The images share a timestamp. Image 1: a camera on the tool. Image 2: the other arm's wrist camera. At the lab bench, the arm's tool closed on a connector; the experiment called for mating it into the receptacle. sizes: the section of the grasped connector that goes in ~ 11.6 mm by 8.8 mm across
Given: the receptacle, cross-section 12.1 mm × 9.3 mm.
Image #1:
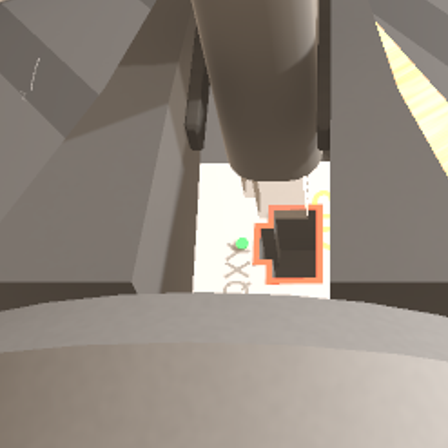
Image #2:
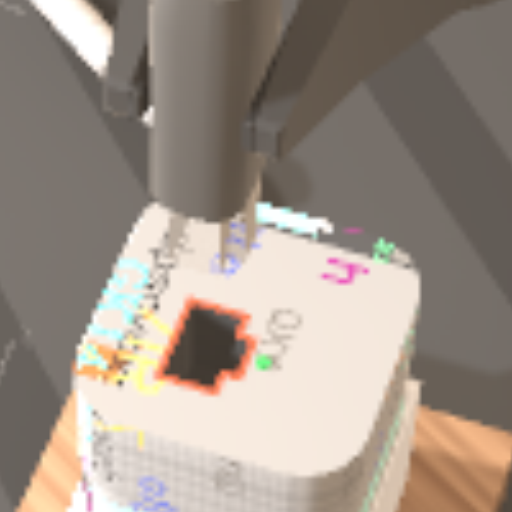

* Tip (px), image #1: [284, 182]
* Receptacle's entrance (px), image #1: [294, 243]
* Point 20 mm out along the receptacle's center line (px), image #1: [287, 181]
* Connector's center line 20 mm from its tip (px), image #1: [273, 101]
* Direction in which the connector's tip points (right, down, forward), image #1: [0.03, 0.63, 0.78]
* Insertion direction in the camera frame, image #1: [0.02, 0.63, 0.78]
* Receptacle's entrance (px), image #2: [202, 346]
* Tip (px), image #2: [210, 236]
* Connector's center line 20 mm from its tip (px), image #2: [213, 140]
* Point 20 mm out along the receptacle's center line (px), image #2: [203, 260]
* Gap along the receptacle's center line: 23 mm
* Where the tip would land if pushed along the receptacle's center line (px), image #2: [208, 335]
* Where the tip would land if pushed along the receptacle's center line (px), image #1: [293, 254]

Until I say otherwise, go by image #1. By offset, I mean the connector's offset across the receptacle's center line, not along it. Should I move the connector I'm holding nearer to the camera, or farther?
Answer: I should move it farther.
